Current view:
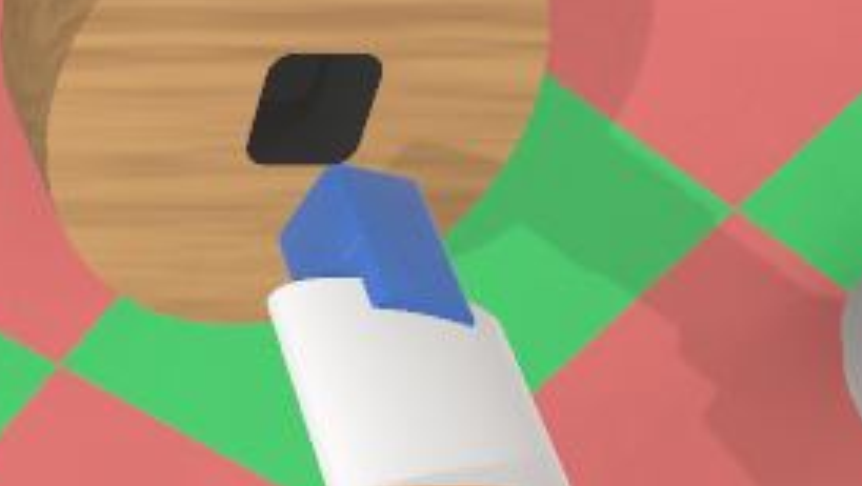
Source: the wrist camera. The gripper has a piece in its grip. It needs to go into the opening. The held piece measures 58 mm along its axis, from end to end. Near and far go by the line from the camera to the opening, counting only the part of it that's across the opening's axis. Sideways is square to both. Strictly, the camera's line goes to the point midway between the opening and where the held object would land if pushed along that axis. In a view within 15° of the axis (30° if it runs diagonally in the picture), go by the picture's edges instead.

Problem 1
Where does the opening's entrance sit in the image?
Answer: [313, 110]
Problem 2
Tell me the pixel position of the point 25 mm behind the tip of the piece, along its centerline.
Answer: [437, 455]
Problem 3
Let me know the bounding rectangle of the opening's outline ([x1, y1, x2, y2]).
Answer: [240, 52, 389, 165]
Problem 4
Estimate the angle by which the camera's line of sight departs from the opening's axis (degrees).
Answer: 32.1 degrees
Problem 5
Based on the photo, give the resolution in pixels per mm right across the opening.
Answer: 14.6
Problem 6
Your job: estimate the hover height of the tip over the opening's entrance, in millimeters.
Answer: 11.0 mm
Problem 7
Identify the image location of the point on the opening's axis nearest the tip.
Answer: [358, 176]
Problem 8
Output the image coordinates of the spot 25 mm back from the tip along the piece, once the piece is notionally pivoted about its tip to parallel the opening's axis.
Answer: [466, 393]
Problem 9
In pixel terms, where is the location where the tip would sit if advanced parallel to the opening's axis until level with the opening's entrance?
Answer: [300, 140]
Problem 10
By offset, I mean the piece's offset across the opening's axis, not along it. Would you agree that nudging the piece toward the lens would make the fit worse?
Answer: No
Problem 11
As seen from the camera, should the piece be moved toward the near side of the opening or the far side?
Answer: near
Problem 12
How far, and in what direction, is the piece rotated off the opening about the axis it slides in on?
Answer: 13.1 degrees clockwise
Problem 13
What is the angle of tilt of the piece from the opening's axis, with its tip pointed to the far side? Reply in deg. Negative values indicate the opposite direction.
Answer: -8.9
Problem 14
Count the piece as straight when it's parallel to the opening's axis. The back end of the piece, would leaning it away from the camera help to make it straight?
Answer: No
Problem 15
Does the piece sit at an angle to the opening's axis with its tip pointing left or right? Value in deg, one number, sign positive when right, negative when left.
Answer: 7.9
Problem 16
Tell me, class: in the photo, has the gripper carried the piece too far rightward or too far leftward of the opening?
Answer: It has carried it too far leftward.
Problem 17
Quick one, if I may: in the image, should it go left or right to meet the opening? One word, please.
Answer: right
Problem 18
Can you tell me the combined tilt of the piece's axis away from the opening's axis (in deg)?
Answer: 11.9 degrees
